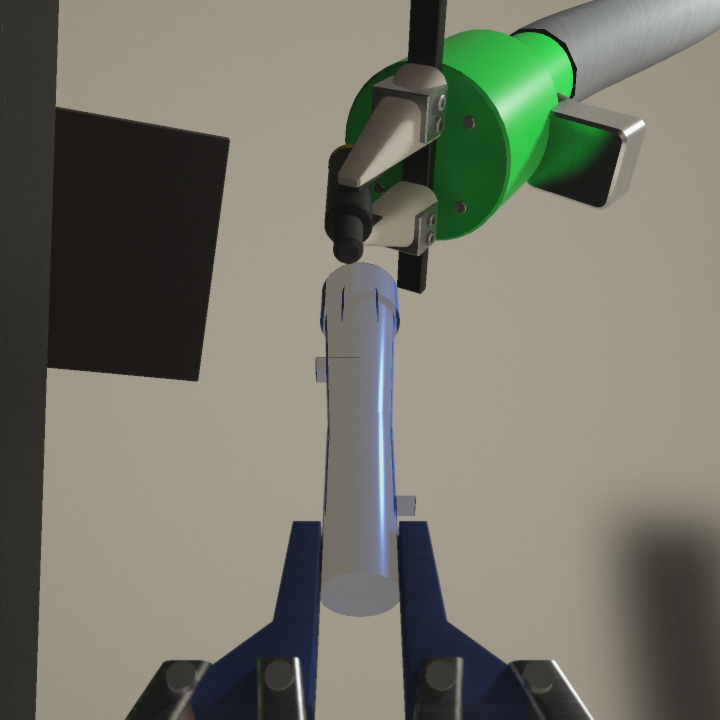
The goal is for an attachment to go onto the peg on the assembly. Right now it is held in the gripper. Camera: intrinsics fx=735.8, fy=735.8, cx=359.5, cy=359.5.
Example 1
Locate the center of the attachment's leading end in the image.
(360, 293)
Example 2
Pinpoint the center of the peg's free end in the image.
(348, 252)
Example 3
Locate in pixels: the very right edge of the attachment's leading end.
(398, 294)
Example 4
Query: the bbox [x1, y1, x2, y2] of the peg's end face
[337, 243, 358, 261]
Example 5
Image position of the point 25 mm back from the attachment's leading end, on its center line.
(360, 352)
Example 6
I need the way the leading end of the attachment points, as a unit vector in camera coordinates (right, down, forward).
[0.00, -0.65, 0.76]
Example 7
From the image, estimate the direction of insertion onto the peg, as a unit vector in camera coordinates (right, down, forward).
[-0.01, -0.59, 0.81]
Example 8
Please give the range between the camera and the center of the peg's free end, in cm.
23.0 cm
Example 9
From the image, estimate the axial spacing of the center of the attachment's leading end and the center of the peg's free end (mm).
28 mm
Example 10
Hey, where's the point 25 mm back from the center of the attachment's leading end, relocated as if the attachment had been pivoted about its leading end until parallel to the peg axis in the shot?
(360, 345)
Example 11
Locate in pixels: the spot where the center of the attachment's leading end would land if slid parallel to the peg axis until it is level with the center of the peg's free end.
(359, 246)
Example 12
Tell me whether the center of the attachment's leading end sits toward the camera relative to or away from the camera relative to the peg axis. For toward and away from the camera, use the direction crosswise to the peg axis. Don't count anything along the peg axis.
toward
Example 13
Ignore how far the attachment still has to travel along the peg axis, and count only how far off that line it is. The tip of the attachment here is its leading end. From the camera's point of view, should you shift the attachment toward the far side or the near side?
The far side
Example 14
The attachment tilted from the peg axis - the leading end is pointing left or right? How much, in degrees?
0°
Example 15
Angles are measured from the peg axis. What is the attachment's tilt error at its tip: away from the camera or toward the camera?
The tip is off by 5° toward the camera.
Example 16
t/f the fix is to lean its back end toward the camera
true
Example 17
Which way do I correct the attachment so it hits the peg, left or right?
left
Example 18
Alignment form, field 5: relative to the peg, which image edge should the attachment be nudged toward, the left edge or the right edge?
Left edge
